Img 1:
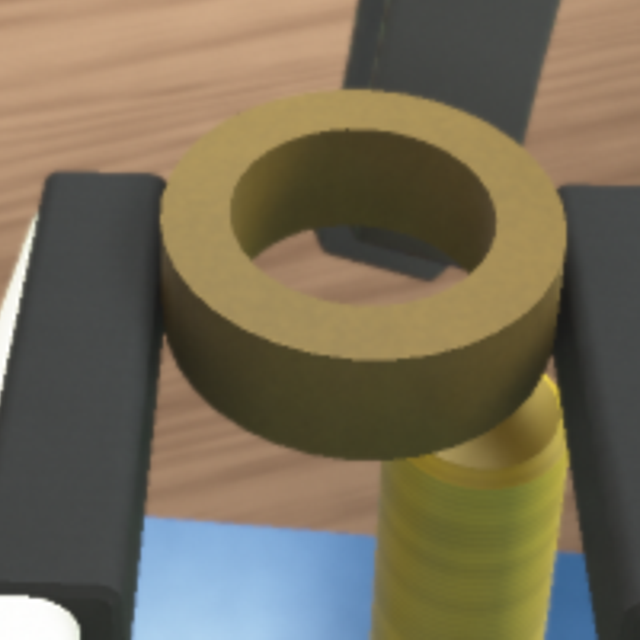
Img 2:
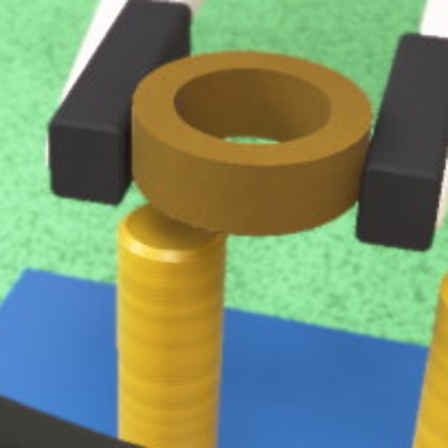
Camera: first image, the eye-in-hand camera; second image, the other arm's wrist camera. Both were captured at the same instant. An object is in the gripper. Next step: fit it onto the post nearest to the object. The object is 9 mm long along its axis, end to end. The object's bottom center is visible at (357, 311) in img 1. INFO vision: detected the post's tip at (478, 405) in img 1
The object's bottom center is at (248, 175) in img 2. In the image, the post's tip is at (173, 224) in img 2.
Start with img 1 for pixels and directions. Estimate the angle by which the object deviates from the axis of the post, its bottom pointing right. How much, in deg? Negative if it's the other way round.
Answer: 0
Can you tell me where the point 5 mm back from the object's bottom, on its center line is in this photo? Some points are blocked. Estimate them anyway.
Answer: (360, 255)
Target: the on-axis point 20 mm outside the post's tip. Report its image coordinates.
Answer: (500, 182)
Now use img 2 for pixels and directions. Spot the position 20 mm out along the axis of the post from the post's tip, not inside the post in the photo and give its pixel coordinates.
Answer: (176, 67)
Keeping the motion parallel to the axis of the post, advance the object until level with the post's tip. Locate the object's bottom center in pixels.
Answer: (244, 237)
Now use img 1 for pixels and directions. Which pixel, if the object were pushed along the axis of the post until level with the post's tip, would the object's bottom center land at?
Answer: (353, 398)
